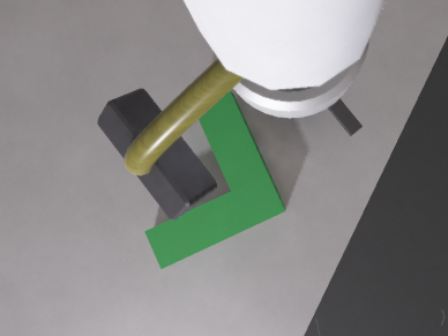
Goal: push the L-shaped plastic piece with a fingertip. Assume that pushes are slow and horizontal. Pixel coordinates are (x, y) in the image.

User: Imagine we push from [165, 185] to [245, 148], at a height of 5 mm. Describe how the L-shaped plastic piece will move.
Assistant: It slides, and turns clockwise by about 10° (seen from above).
